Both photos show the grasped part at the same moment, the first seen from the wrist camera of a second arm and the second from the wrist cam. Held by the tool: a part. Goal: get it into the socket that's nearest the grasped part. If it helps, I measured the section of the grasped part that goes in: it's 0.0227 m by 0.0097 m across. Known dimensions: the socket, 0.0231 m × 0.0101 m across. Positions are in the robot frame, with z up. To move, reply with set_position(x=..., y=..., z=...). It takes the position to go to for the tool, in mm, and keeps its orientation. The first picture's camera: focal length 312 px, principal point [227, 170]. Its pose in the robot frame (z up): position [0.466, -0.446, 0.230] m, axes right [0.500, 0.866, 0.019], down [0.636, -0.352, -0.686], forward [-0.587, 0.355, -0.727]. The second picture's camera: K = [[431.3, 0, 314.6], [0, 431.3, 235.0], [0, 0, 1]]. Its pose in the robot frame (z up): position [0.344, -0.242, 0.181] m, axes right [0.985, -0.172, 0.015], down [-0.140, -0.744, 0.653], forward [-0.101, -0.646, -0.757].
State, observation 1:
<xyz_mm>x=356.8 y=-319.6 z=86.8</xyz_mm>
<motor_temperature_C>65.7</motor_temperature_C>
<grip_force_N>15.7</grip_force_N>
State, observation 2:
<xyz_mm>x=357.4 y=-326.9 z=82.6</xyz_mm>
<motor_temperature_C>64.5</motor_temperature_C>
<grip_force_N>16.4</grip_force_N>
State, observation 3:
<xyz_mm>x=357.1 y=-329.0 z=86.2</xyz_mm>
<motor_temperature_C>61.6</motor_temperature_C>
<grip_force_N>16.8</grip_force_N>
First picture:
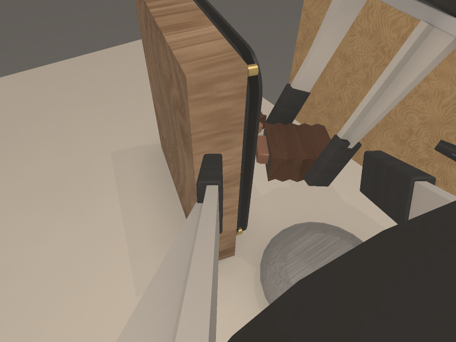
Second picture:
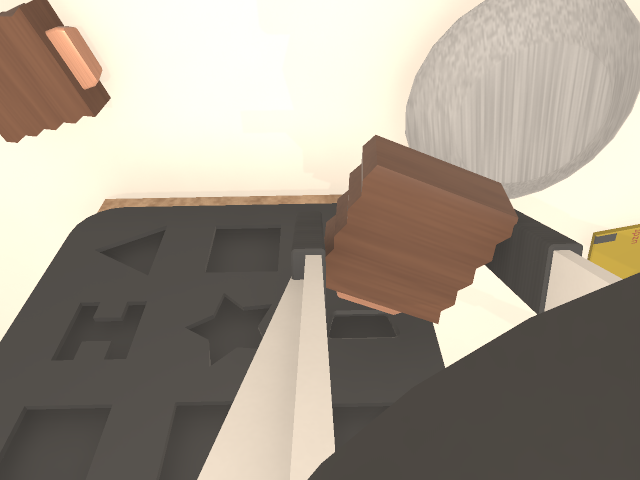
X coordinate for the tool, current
357.1 mm
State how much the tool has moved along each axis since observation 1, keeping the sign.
x=0.3 y=-9.4 z=-0.6
